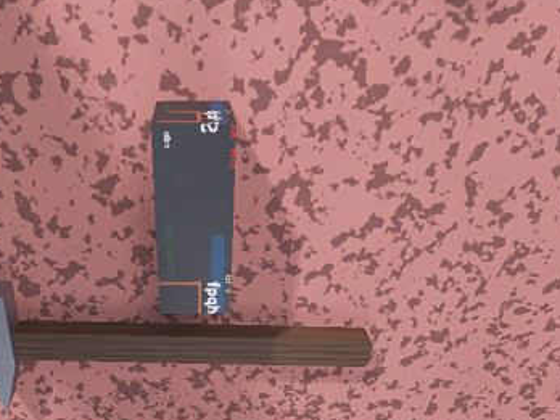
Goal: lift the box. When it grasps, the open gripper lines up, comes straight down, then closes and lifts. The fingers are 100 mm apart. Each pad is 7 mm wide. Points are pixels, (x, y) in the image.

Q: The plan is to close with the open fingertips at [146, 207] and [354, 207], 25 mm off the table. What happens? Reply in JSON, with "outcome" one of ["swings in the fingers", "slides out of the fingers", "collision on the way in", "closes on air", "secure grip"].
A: {"outcome": "secure grip"}
